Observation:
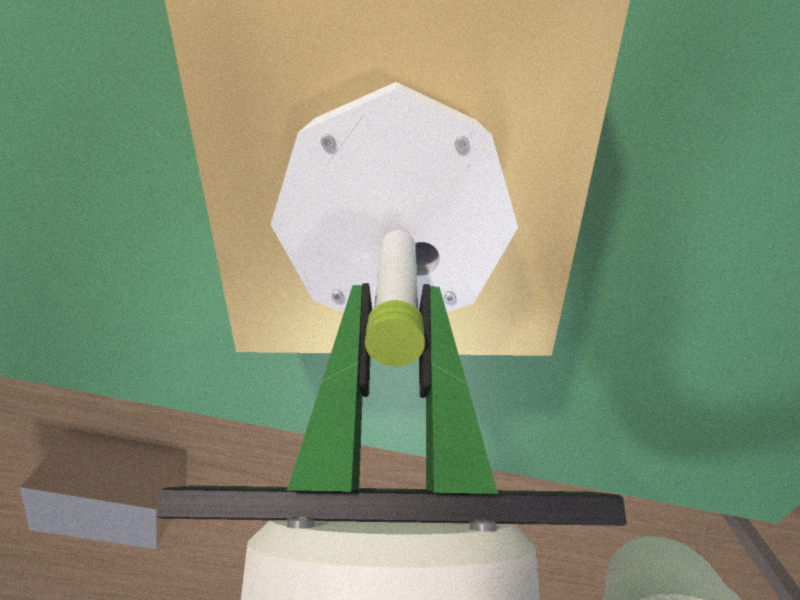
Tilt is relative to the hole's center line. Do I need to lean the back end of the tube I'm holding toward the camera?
Yes.
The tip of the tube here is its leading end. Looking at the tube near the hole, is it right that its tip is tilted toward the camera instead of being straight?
Yes
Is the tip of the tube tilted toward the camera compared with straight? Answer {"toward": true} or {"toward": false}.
{"toward": true}
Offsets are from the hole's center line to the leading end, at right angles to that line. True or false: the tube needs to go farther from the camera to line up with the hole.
True
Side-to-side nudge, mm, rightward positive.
7.5 mm
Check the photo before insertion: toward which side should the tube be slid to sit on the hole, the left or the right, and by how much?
The right, 7.5 mm
